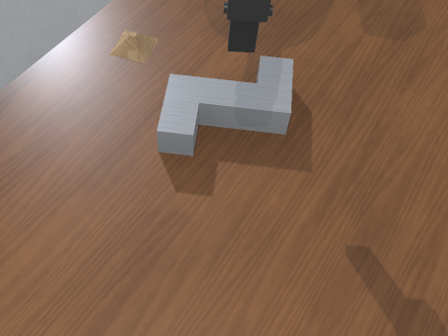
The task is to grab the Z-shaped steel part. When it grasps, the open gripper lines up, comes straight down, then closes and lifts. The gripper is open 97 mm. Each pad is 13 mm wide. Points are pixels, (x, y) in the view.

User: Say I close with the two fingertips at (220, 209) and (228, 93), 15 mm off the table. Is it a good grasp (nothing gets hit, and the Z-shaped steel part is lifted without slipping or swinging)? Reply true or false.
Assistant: false
